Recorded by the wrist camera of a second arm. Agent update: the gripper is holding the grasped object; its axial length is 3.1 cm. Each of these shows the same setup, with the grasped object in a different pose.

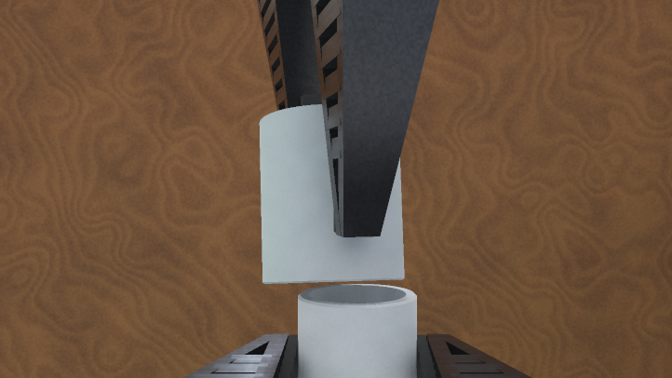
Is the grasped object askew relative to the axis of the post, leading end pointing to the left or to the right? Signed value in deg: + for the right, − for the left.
2
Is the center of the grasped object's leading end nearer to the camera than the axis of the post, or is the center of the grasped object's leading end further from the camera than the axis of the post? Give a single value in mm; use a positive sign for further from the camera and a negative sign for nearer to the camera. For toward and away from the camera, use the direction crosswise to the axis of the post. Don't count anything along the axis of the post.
-1.9
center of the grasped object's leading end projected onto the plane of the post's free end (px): (334, 295)
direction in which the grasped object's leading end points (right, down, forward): [0.03, 1.00, -0.07]

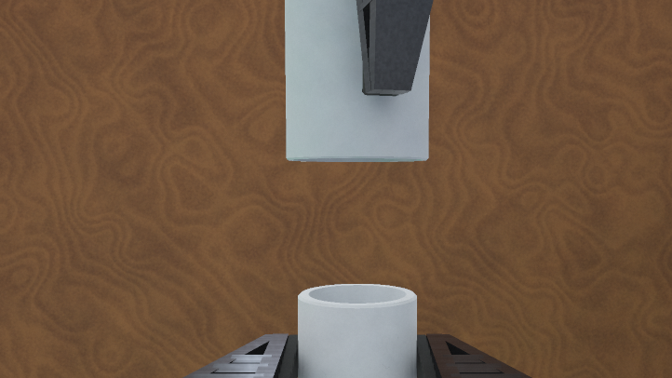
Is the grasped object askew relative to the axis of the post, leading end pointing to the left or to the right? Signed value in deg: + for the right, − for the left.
0
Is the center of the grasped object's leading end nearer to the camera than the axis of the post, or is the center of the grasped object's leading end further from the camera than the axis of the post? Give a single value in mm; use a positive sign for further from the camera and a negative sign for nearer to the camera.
0.0
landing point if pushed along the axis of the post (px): (357, 293)
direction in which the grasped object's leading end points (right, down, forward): [0.00, 1.00, 0.09]

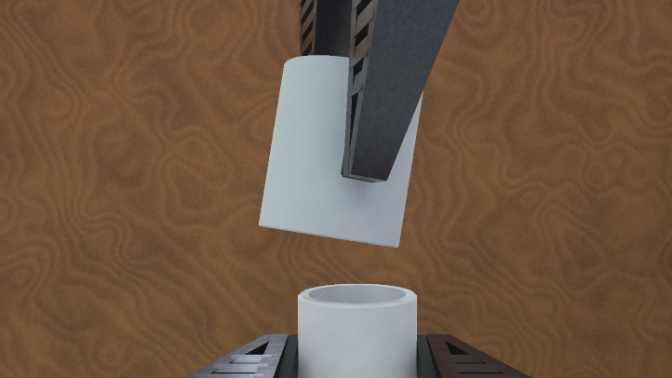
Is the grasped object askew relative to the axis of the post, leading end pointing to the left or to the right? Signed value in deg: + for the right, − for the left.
-9
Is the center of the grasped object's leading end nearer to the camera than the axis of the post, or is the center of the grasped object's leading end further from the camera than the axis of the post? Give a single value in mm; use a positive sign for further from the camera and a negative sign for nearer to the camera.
-0.9
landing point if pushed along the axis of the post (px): (329, 294)
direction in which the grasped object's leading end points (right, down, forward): [-0.16, 0.99, -0.01]

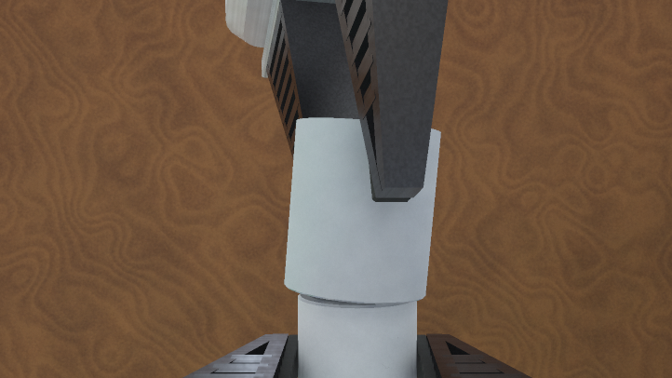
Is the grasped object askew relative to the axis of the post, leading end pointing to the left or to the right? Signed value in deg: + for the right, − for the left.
-5
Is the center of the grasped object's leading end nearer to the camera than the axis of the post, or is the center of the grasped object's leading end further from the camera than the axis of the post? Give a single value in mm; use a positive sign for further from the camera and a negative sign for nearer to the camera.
-2.2
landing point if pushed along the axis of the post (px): (354, 295)
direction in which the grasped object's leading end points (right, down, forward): [-0.08, 0.99, 0.09]

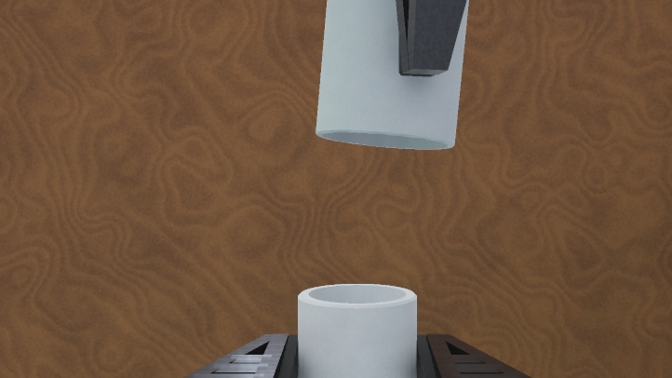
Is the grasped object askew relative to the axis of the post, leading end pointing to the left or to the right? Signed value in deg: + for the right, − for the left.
-5
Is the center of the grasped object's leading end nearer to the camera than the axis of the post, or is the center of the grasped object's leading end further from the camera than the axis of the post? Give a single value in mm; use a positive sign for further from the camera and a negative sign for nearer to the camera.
2.7
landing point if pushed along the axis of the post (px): (384, 291)
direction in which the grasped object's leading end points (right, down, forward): [-0.09, 0.99, 0.06]
